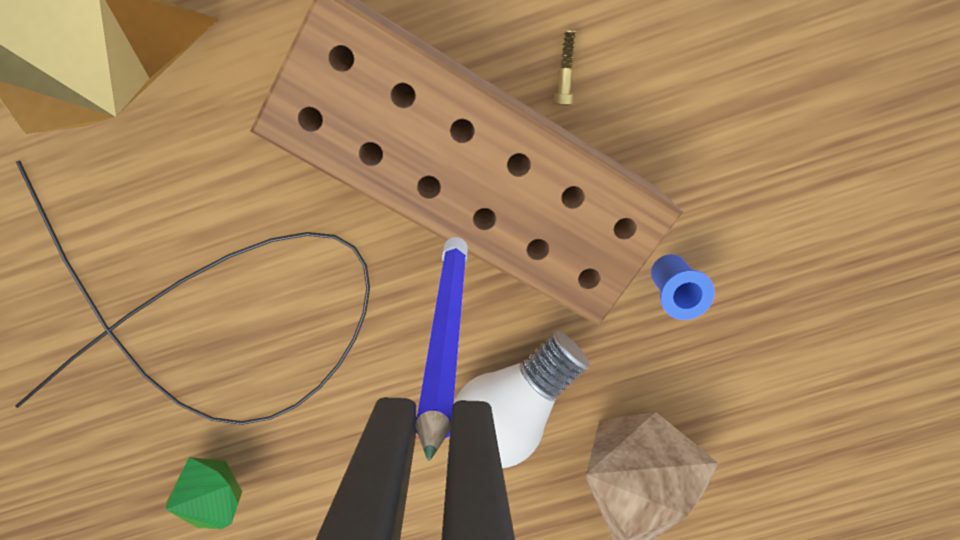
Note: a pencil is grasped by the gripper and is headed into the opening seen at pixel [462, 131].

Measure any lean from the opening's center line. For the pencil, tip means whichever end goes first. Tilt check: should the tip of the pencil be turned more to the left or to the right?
left

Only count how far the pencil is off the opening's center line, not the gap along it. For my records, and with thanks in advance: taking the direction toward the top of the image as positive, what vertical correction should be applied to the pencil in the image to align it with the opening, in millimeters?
+20.9 mm

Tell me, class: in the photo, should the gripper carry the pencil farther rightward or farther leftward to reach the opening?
It should carry it farther rightward.

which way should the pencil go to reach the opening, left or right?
right
